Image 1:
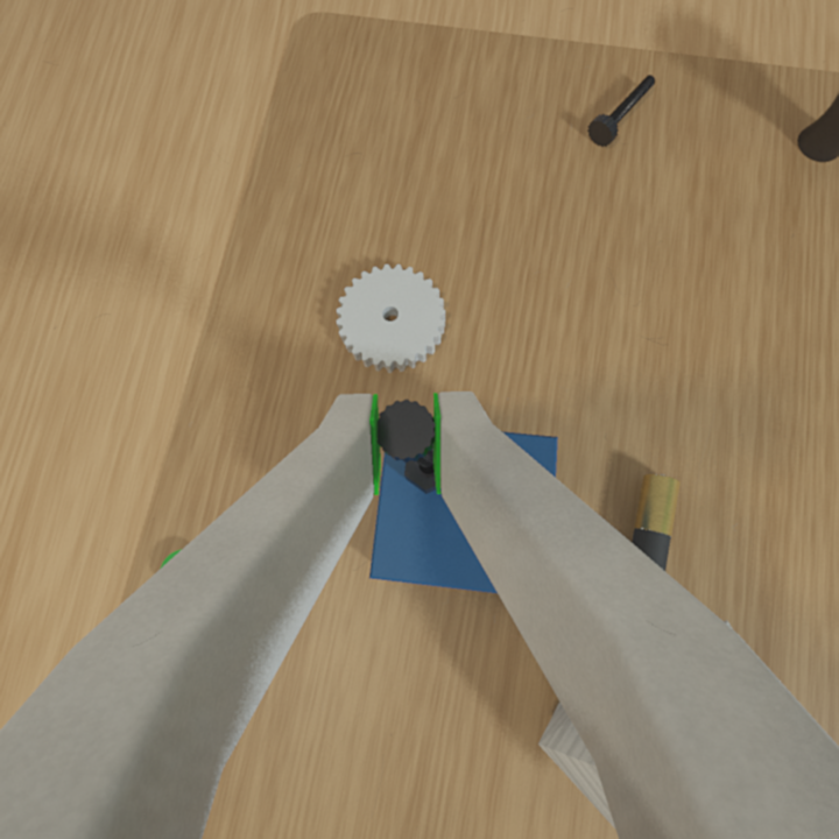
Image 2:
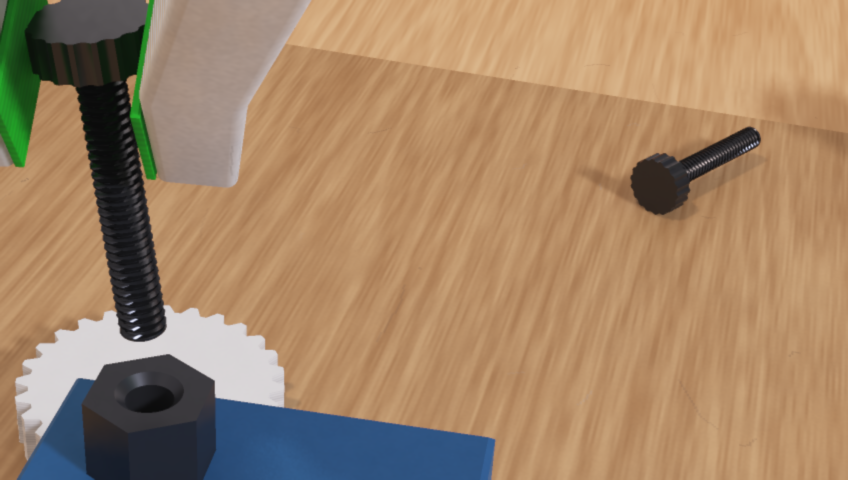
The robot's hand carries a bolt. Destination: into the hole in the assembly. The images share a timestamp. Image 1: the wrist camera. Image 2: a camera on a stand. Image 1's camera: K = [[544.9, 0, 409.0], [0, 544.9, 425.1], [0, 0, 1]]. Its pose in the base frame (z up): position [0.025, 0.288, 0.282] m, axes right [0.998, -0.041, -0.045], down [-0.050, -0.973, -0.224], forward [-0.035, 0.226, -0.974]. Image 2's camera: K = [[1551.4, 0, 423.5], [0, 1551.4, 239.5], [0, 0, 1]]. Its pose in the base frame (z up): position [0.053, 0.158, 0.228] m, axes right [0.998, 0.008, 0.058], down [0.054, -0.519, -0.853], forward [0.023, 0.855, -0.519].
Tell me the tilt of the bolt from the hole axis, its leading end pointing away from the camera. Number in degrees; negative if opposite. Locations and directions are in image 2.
-1
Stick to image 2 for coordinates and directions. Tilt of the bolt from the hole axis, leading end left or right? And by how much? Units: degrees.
6° right
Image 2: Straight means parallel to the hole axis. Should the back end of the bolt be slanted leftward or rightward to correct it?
It should be slanted rightward.
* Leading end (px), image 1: (426, 457)
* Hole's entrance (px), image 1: (428, 464)
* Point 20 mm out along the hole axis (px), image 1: (427, 453)
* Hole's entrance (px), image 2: (149, 391)
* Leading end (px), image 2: (143, 329)
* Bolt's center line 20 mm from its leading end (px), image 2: (119, 188)
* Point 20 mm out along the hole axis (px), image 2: (143, 257)
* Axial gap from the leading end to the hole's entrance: 9 mm
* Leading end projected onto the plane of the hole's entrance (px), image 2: (146, 389)
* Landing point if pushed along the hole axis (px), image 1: (426, 462)
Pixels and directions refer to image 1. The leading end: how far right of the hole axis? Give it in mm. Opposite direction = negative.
0
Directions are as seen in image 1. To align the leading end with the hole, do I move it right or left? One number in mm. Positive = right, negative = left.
0
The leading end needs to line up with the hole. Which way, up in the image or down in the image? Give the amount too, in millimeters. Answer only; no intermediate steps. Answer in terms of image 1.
1 mm down
